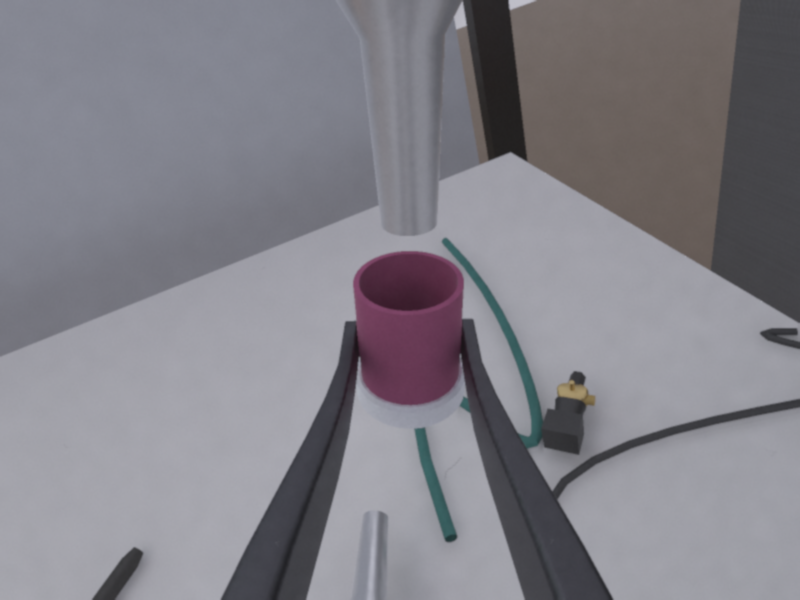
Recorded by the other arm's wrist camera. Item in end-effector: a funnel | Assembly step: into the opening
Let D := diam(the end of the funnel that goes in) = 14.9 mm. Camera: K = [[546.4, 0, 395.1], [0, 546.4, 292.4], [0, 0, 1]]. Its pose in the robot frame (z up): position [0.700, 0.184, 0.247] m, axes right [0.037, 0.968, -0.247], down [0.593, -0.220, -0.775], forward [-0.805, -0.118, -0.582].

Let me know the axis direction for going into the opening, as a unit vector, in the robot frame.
[0.00, -0.22, -0.98]
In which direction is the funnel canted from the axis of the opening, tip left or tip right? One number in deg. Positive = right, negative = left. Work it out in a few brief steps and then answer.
Tip at (409,222)
30 mm back along its center line: (403,73)
If it were straight, that would be at (406,74)
The difference has a component of 2.9 px left
At about 5.59 px/mm, that's 2.9 / 5.59 = 0.5 mm
Its back end leans asin(0.5 / 30) = 1° that way, so its tip points right
Answer: 1
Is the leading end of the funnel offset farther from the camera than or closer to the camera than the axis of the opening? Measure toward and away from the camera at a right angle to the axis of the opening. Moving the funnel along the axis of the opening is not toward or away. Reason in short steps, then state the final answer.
Tip at (409,222), opening at (408,280)
Gap along the axis ≈ 11.8 mm
Pushed straight in, it lands at (409,269)
Its miss has a component of 11.2 px farther from the camera
Scale that way ≈ 2.57 px/mm
Offset = 11.2 / 2.57 = 4.4 mm
Answer: farther
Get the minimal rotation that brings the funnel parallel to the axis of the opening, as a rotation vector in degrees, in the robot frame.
[-1, 2, 0]
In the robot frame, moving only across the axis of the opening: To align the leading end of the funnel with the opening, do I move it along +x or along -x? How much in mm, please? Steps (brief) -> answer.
Move right ≈ -0.4 mm, along [0.05, 0.97, -0.22]
Move farther from the camera ≈ -4.3 mm, along [-1.00, 0.05, -0.01]
x: -0.4 × 0.05 + -4.3 × -1.0 = 4.3 mm
Answer: 4.3 mm +x
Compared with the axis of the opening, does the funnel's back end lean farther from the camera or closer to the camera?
farther
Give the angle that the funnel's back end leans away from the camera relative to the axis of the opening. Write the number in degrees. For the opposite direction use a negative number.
2
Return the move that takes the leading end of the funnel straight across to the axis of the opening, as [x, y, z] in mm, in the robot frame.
[4.3, -0.6, 0.1]
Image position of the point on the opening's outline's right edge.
(457,279)
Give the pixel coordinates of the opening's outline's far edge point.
(407,253)
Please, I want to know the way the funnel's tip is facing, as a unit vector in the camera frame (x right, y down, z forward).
[0.05, 0.82, 0.57]
